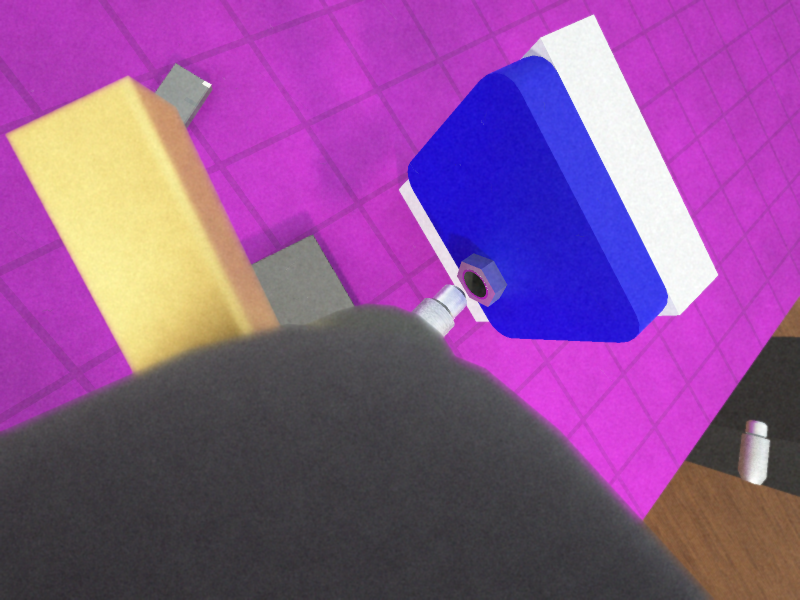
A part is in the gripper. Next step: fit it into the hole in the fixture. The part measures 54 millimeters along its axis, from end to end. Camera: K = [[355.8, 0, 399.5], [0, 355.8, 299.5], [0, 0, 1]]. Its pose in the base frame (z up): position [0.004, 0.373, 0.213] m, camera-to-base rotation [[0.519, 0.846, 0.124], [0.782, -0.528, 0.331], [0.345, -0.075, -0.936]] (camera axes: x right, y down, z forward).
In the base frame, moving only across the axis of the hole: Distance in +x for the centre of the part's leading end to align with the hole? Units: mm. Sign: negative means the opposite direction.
1

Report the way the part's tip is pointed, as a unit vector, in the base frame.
[-0.16, 0.99, 0.00]

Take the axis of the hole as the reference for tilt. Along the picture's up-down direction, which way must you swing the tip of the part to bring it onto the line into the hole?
Downward

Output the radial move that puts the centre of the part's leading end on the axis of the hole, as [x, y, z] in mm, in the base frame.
[1.4, 0.0, 0.2]

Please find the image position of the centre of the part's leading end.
[458, 292]

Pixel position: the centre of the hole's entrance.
[474, 284]

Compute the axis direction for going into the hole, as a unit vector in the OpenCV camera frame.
[0.78, -0.53, 0.33]

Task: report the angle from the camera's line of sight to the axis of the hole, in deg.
60

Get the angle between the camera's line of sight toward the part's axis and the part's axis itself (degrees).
65

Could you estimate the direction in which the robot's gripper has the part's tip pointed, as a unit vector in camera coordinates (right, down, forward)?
[0.69, -0.66, 0.30]

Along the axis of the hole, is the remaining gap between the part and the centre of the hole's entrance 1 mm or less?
no

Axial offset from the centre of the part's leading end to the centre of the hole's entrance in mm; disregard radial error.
10 mm

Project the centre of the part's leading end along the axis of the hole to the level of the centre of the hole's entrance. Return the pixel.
[473, 282]

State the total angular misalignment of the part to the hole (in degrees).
9
